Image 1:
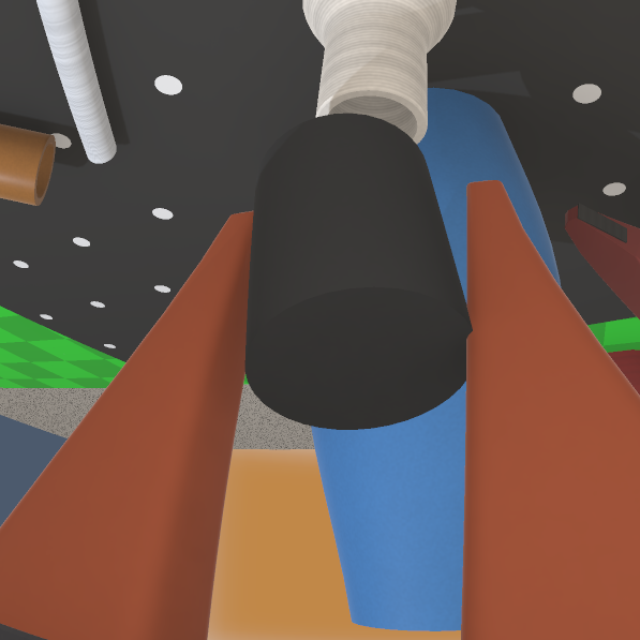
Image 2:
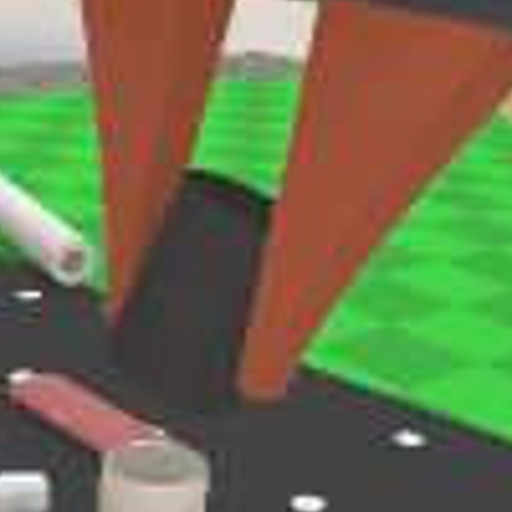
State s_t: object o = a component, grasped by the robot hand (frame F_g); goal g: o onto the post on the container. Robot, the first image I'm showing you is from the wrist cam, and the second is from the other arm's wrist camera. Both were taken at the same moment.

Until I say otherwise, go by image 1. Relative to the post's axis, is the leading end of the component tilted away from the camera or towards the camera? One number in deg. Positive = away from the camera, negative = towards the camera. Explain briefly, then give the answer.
If it were straight, the component would be seen about 56° from end-on
It's seen about 37° from end-on
Its rear end leans 56 - 37 = 19° towards the camera, so its leading end points away from the camera
So: 19

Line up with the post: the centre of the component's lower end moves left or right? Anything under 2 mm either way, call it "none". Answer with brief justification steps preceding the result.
Leading end at (342, 187), post at (371, 126)
Gap along the axis ≈ 13.0 mm
Pushed straight on, it lands at (349, 111)
Its miss has a component of 23.3 px left
Scale that way ≈ 6.94 px/mm
Offset = 23.3 / 6.94 = 3.4 mm
So: Right

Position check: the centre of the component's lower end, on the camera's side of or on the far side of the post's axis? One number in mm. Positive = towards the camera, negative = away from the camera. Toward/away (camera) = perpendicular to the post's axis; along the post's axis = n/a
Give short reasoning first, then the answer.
Image 1: leading end at (342, 187), post at (371, 126)
Image 2: leading end at (171, 374), post at (155, 462)
Let g be the gap along the axis, d the offset away from image 1's camera, and s the offset to the right in image 1
s ≈ -3.4 mm
In image 1 it looks 8.1 mm out along the axis: 0.77 g + 0.63 d + 0.02 s = 8.1
In image 2 it looks 1.6 mm across the axis (right is positive): -0.94 d + 0.35 s = 1.6
Solving: g = 13.0 mm, d = -3.0 mm
So: 3.0

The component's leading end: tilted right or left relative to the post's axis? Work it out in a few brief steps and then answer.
Leading end at (342, 187)
20 mm back along its center line: (354, 299)
If it were straight, that would be at (333, 332)
The difference has a component of 19.9 px right
At about 8.97 px/mm, that's 19.9 / 8.97 = 2.2 mm
Its rear end leans asin(2.2 / 20) = 6° that way, so its leading end points left
So: Left
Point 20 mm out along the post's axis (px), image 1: (365, 247)
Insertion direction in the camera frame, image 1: [0.00, -0.90, 0.44]
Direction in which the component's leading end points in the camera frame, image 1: [-0.15, -0.69, 0.70]
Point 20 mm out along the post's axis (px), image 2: (163, 341)
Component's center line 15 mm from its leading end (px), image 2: (214, 289)
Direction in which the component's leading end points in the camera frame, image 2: [-0.43, 0.82, 0.37]
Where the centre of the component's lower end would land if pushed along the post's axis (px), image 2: (166, 450)

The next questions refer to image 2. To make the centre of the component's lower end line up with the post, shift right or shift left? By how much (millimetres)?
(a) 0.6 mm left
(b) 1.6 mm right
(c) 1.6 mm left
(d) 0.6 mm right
c
